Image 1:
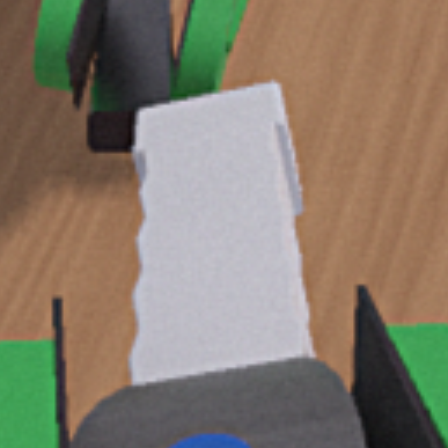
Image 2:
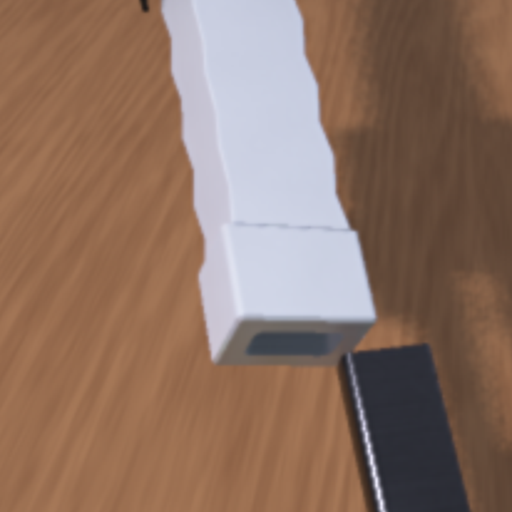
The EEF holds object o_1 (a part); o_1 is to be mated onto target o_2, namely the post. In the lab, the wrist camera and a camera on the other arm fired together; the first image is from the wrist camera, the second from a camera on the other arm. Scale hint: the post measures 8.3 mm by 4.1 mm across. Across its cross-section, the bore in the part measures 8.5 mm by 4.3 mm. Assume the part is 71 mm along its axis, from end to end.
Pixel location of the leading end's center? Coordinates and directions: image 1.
(216,138)
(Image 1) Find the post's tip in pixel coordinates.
(131,131)
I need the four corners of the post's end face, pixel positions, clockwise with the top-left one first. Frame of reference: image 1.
(86,111), (176,110), (176,152), (87,152)
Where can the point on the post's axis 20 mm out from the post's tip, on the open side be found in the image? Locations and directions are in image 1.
(127,219)
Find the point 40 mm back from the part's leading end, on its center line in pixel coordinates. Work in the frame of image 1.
(228,384)
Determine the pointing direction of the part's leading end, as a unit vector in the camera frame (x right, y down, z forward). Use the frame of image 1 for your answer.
[0.08, -0.42, 0.90]
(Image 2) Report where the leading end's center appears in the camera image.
(294,344)
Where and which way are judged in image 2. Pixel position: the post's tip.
(382,357)
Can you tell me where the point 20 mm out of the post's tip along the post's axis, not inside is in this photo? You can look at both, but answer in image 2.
(339,166)
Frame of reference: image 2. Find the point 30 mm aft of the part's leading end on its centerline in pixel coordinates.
(242,76)
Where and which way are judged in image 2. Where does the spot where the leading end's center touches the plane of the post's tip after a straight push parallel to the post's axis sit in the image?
(299,366)
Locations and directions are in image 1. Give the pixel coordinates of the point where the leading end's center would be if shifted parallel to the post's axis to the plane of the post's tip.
(215,130)
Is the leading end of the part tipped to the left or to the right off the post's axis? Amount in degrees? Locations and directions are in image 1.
right, 1°
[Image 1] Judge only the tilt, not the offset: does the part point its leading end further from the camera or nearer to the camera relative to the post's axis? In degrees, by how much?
nearer, 3°
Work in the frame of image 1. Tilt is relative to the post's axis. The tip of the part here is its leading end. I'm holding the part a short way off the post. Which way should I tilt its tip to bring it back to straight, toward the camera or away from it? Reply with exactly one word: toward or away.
away
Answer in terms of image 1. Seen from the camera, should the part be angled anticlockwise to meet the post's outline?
No
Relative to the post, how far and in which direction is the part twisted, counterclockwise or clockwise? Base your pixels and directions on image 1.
It's twisted 12° counterclockwise.
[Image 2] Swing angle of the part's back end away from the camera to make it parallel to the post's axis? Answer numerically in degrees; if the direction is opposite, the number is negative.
-3
